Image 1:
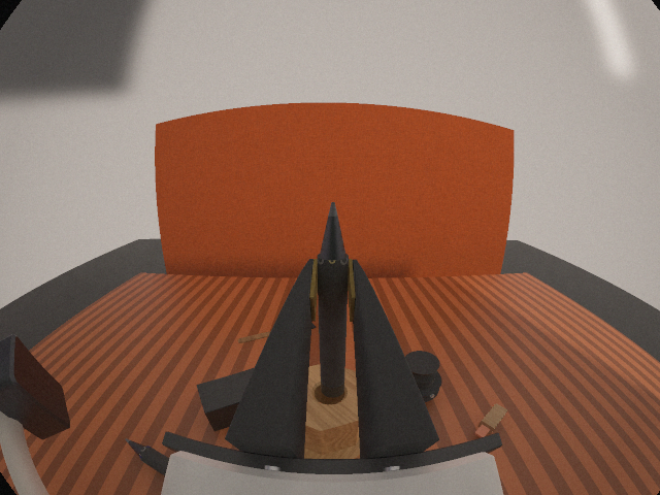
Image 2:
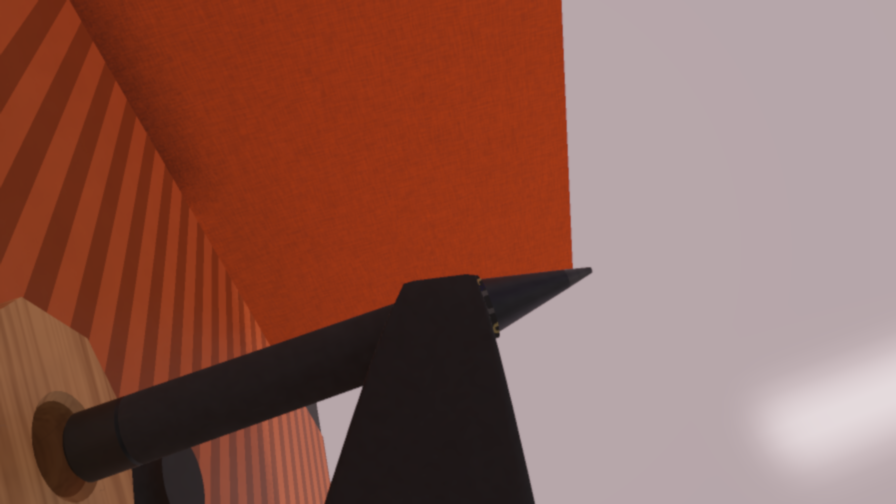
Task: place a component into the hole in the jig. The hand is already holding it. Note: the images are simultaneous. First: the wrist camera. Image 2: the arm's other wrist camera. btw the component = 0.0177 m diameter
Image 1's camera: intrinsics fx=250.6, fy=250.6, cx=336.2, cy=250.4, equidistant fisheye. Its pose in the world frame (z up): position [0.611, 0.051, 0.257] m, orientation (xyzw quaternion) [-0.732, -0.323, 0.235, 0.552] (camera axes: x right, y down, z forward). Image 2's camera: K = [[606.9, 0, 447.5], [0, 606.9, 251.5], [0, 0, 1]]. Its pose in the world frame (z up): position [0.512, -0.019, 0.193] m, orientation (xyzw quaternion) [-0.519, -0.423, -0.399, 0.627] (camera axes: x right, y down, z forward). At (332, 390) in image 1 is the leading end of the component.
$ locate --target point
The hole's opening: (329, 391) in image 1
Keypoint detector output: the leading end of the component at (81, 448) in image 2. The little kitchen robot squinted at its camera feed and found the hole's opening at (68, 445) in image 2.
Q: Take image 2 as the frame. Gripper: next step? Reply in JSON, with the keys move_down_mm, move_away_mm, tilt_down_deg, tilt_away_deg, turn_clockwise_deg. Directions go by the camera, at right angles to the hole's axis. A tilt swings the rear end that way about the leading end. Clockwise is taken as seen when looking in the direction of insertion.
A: {"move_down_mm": -1.7, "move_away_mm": -1.7, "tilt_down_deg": 0, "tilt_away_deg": 0, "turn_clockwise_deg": 0}
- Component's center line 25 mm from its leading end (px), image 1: (332, 367)
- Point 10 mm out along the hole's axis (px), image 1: (329, 383)
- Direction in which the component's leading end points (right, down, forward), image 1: [-0.01, 0.96, 0.27]
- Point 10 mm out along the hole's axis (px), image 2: (109, 431)
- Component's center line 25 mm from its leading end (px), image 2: (181, 413)
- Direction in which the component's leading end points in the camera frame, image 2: [-0.94, 0.32, -0.11]
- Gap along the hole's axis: 1.8 mm
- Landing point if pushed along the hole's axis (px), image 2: (74, 450)
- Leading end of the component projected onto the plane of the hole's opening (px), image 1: (332, 391)
